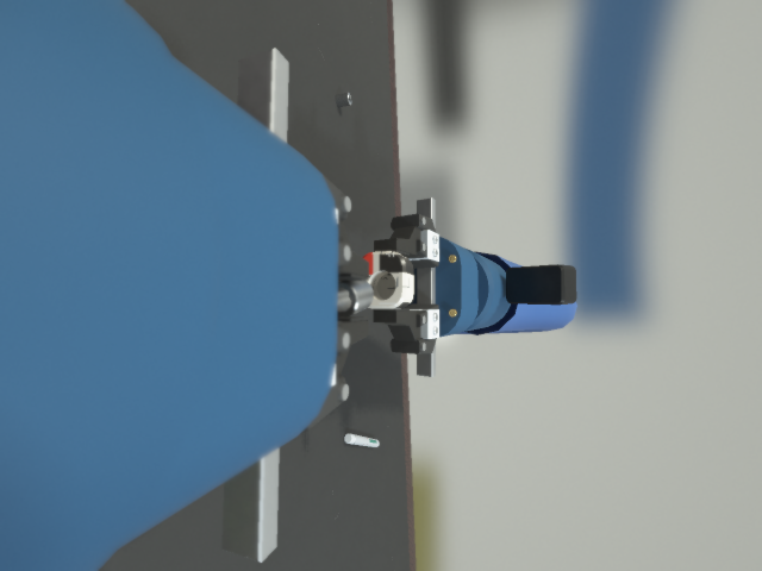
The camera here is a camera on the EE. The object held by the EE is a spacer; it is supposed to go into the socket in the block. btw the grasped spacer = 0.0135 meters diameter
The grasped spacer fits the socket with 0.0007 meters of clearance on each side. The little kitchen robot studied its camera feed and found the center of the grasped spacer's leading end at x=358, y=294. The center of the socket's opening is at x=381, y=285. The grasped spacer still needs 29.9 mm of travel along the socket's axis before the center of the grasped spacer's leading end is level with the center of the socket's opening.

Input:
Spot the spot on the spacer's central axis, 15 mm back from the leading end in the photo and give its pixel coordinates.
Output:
x=341, y=299
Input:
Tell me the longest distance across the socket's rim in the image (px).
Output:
30 px
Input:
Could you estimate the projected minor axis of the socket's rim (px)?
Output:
28 px
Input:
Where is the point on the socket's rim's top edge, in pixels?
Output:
x=383, y=270
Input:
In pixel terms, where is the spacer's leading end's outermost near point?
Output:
x=373, y=296
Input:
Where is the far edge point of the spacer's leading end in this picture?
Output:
x=343, y=292
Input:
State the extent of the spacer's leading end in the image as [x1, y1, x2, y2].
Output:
[343, 277, 373, 310]
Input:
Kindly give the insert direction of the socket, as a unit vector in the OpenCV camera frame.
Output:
[0.34, 0.06, 0.94]
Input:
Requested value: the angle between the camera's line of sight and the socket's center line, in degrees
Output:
20.1 degrees
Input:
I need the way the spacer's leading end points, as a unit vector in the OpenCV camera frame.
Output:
[0.35, -0.11, 0.93]
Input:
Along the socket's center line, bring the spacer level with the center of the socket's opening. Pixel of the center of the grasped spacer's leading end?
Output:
x=382, y=296
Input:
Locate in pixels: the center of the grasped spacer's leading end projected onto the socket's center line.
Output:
x=357, y=281
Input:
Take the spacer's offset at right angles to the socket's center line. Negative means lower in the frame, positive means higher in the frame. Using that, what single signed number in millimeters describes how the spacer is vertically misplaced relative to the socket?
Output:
-5.3 mm
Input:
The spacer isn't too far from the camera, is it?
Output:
No, it isn't.
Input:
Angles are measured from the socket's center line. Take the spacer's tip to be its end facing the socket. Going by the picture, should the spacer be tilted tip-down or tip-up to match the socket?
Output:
tip-down
